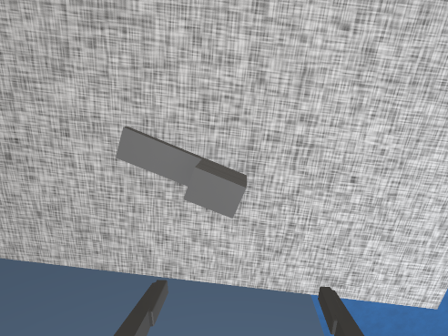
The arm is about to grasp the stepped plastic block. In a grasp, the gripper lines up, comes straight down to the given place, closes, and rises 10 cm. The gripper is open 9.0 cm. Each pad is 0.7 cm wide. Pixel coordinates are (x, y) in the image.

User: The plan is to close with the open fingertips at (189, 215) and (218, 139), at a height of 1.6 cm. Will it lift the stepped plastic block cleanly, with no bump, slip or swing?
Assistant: Yes
